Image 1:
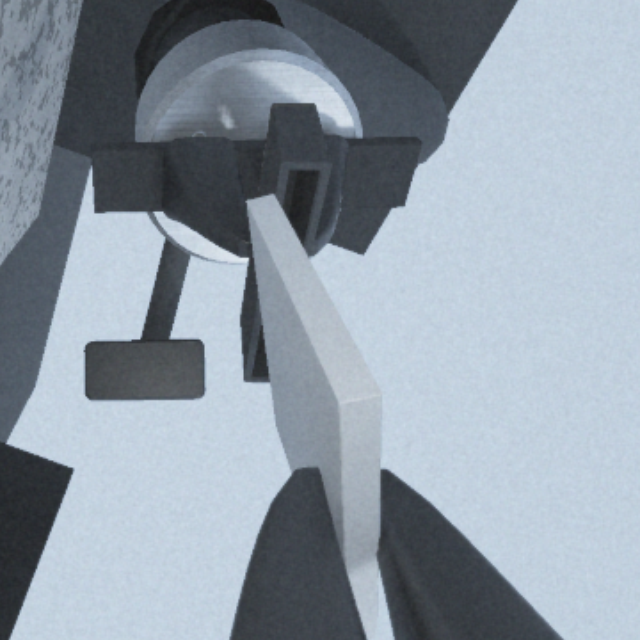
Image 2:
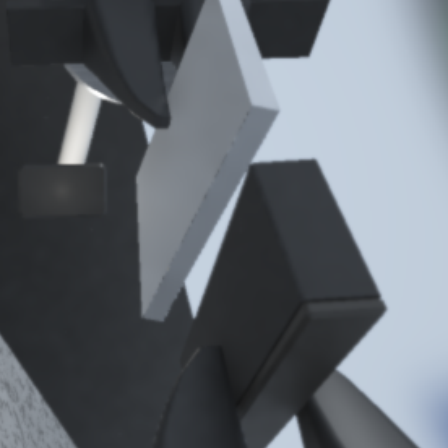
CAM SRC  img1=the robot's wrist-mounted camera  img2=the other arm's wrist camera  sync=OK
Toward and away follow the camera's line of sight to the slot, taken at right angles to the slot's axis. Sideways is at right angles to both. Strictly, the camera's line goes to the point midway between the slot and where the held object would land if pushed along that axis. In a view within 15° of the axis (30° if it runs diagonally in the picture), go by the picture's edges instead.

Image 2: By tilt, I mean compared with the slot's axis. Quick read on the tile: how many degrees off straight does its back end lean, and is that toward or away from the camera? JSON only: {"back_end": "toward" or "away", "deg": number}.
{"back_end": "away", "deg": 10}
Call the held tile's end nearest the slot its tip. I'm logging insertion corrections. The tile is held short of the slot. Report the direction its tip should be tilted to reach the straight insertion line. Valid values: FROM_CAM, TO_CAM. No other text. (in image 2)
FROM_CAM
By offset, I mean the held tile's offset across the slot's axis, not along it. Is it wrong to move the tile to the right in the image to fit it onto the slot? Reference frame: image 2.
No
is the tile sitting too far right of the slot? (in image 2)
no
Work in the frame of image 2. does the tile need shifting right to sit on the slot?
yes
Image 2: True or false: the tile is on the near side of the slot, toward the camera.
False
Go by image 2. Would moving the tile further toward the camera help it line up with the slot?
Yes
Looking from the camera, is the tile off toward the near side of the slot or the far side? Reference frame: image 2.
Far side
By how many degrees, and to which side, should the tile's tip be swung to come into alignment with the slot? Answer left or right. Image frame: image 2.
5 degrees, right
